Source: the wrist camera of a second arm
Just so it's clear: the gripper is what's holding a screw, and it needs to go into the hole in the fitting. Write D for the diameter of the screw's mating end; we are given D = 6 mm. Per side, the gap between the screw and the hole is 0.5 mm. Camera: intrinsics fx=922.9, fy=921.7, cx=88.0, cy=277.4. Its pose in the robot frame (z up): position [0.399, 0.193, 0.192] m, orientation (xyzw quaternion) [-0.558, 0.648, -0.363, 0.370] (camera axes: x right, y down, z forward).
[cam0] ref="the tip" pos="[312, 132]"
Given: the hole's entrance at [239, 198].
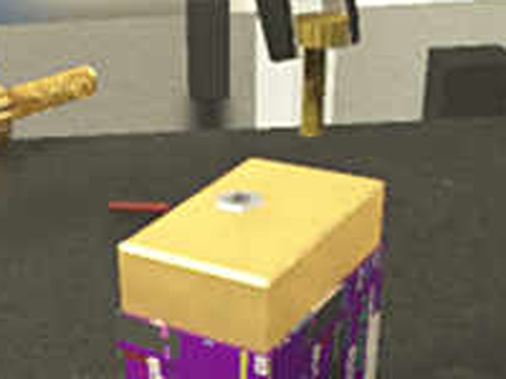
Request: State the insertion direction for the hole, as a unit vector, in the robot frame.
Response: [0.00, 0.00, -1.00]
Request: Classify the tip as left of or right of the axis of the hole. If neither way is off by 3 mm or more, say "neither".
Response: Right
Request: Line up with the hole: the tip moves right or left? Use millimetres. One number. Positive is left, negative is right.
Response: 17.7
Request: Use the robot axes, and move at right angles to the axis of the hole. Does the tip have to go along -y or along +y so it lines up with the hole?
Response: +y
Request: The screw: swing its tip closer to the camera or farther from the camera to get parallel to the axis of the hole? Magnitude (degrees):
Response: 1° farther
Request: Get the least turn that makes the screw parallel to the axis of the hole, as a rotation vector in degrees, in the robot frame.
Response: [0, -1, 0]
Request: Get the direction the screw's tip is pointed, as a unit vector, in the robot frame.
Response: [-0.02, 0.01, -1.00]
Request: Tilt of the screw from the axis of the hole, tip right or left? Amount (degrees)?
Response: 0°
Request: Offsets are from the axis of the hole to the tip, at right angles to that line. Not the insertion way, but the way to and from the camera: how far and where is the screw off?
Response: 6.8 mm too close to the camera
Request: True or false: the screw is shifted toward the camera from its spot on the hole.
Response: True
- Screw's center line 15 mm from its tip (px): [314, 72]
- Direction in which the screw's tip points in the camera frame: [0.07, 0.89, 0.44]
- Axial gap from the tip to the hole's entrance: 20.5 mm
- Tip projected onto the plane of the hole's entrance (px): [308, 209]
